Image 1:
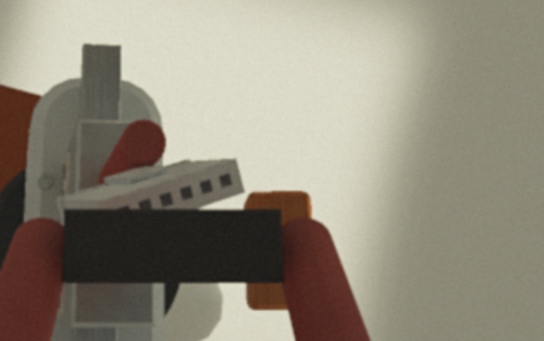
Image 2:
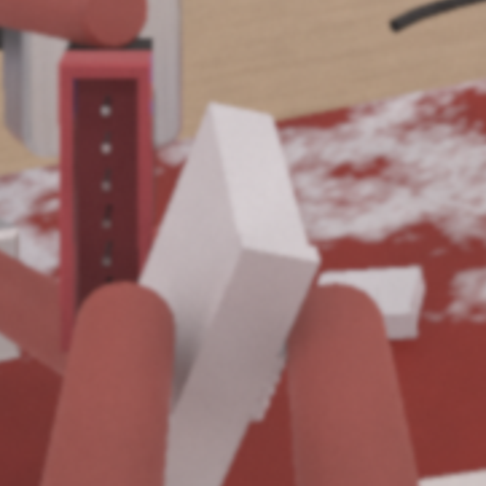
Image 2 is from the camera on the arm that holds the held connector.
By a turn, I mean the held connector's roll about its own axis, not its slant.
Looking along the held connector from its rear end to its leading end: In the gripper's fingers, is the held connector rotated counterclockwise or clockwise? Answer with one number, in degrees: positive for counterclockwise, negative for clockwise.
-19
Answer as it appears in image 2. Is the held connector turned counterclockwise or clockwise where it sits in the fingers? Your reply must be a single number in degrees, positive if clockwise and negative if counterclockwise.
19
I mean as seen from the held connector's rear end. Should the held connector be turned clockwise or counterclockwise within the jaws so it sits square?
counterclockwise
